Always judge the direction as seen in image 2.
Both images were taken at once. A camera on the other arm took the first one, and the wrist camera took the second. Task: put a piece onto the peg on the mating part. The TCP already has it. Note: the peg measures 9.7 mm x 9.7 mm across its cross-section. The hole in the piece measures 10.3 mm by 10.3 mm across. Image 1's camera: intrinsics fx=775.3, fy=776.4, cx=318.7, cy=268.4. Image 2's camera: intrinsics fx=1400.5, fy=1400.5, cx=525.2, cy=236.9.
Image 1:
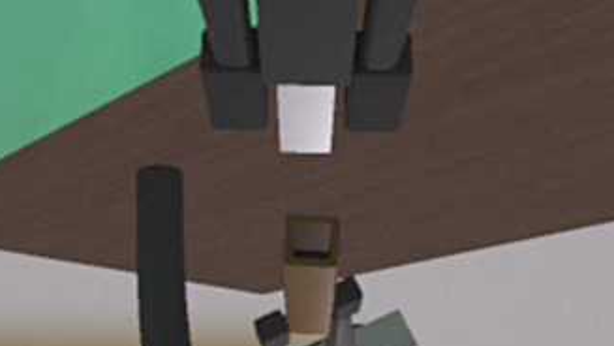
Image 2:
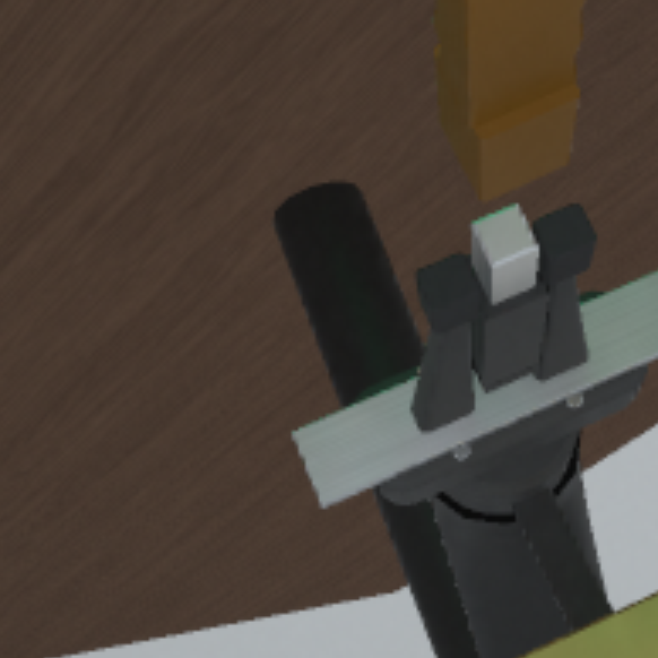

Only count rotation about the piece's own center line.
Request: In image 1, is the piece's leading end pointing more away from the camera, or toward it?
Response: Toward
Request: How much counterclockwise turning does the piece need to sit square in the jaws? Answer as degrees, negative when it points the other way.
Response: -28
